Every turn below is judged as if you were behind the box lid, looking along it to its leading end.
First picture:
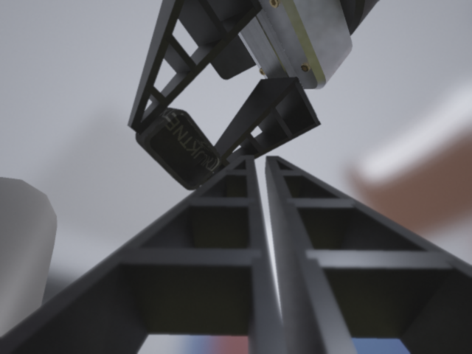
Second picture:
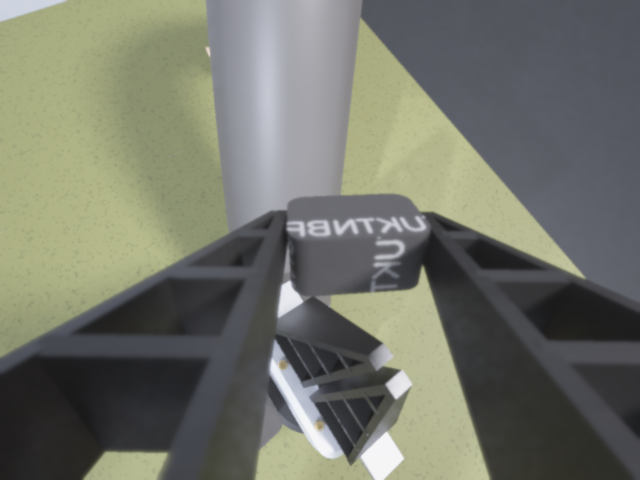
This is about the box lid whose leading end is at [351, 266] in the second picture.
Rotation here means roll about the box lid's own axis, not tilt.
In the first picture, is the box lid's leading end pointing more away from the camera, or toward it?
toward

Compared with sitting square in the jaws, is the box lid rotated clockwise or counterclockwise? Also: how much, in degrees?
7° counterclockwise
